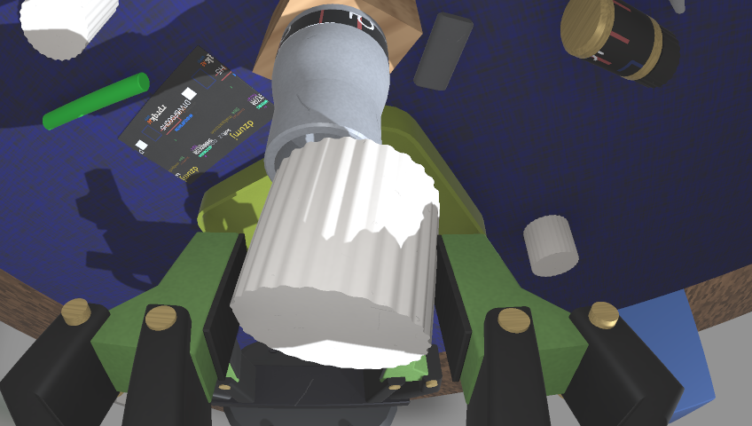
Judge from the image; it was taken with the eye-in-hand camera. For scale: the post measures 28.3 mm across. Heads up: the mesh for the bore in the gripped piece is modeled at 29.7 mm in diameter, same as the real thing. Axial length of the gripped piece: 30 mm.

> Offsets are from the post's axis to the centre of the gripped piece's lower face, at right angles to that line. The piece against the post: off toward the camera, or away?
toward the camera
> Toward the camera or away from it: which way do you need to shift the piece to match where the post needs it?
Away
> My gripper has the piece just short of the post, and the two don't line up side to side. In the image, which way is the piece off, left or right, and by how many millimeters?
Right, 7.6 mm
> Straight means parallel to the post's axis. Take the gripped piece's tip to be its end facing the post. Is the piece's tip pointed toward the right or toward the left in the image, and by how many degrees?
Toward the right, 8.7°
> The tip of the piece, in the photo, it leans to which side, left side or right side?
right
